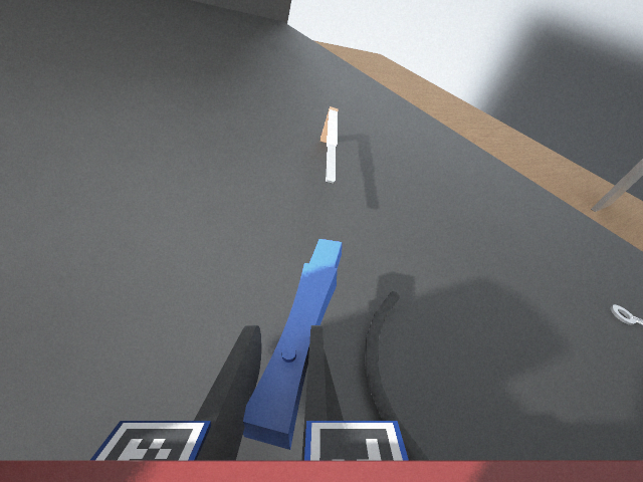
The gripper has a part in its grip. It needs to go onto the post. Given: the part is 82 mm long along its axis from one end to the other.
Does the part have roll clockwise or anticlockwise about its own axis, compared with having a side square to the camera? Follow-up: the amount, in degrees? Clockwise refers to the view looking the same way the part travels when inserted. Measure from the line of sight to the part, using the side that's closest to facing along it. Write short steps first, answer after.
Across its leading end, its midline runs from (319, 245) to (342, 248)
Square to the camera, that would run from (319, 242) to (341, 250)
So it's rolled about 13° anticlockwise
Answer: anticlockwise, 13 degrees
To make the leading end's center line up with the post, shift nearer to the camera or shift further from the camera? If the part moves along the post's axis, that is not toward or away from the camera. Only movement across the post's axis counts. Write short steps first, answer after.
Leading end at (330, 246), post at (330, 181)
Gap along the axis ≈ 69.8 mm
Pushed straight on, it lands at (332, 173)
Its miss has a component of 8.4 px nearer to the camera
Scale that way ≈ 1.4 px/mm
Offset = 8.4 / 1.4 = 6.0 mm
Answer: further
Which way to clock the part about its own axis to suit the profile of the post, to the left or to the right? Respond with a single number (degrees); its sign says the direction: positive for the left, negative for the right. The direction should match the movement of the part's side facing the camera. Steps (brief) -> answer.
Across its leading end, its midline runs from (319, 245) to (342, 248)
Matched to the post, that would run from (319, 242) to (341, 251)
So it's rolled about 16° to the left
Answer: -16
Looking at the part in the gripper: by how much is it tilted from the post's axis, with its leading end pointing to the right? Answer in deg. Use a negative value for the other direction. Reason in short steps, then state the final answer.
Leading end at (330, 246)
50 mm back along its center line: (299, 336)
If it were straight, that would be at (327, 343)
The difference has a component of 28.5 px to the left
At about 2.91 px/mm, that's 28.5 / 2.91 = 9.8 mm
Its tail end leans asin(9.8 / 50) = 11° that way, so its leading end points to the right
Answer: 11
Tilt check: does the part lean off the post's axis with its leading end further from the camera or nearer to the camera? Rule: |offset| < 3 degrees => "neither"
neither
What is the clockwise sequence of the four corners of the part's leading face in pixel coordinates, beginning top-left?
(319, 238), (342, 241), (341, 255), (319, 251)
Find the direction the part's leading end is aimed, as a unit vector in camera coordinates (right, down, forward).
[0.23, -0.60, 0.77]
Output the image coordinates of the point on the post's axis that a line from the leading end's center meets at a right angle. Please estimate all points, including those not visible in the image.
(327, 256)
